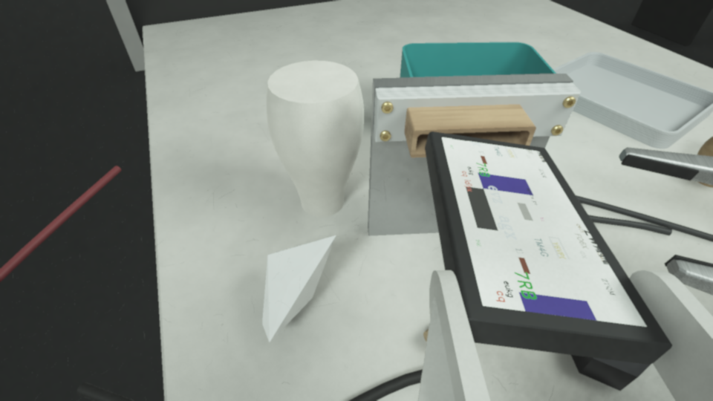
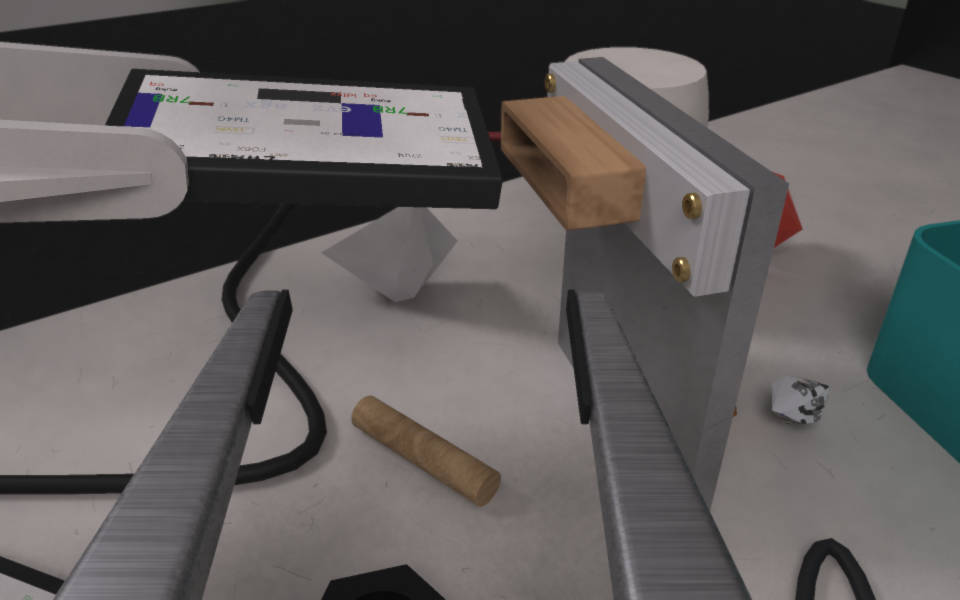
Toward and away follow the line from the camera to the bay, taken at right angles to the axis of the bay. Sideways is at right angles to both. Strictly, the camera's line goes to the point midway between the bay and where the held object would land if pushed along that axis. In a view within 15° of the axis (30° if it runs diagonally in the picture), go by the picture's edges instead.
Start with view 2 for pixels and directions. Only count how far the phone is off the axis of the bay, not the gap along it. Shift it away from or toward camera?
Away

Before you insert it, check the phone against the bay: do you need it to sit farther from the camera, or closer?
Farther

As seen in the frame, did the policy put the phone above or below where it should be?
Above

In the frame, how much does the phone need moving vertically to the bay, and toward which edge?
6.6 mm, toward the bottom edge

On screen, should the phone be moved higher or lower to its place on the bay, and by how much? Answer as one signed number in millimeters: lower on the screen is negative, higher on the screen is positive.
-6.6 mm

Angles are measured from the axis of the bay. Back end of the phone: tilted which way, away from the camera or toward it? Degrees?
Away from the camera, 4°

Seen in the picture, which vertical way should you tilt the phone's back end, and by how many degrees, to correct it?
Down, 8°

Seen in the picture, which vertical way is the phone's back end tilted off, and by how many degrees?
Up, 8°

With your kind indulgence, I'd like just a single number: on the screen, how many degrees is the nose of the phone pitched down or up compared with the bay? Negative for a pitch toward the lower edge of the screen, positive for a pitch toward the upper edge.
-8°
